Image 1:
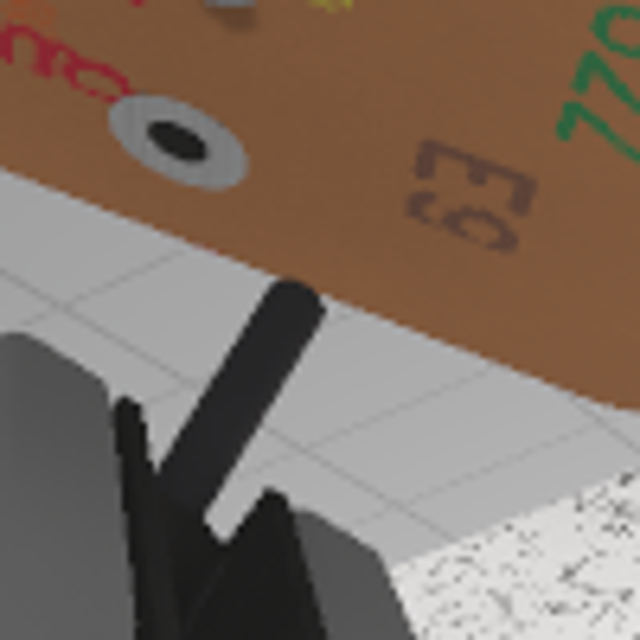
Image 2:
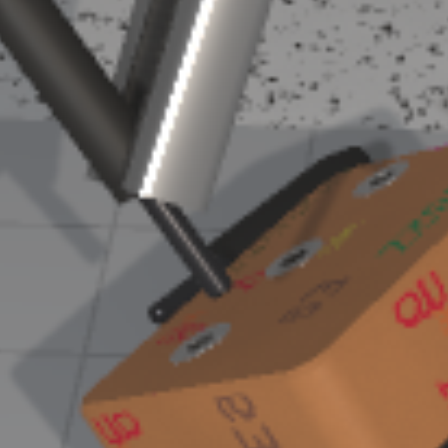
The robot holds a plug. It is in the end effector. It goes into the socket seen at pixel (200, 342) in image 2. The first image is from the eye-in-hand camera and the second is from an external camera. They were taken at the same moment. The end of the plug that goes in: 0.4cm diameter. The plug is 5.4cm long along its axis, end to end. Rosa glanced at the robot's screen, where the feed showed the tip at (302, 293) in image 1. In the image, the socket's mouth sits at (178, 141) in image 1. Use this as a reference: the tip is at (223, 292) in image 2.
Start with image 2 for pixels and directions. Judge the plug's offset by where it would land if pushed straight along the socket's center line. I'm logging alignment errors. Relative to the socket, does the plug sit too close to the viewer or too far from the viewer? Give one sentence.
It sits too close to the viewer.

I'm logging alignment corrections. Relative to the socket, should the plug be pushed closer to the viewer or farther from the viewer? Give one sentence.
It should be pushed farther from the viewer.

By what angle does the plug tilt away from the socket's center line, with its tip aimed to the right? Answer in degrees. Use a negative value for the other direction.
+4

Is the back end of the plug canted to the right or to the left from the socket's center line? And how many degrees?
left, 4 degrees

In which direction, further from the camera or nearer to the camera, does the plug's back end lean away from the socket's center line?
further

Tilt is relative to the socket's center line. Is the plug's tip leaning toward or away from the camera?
It's leaning toward the camera.

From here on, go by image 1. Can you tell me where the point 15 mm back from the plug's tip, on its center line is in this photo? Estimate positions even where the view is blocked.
(186, 483)

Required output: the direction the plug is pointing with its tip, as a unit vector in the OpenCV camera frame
[0.50, -0.73, 0.47]

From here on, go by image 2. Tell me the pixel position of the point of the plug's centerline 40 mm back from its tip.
(49, 52)

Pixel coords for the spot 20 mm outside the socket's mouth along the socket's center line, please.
(125, 224)

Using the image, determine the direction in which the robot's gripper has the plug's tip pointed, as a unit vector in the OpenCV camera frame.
[0.56, 0.81, 0.18]

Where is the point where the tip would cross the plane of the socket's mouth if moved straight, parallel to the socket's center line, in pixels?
(249, 334)

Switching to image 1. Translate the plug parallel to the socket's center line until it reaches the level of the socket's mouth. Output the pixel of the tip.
(341, 205)
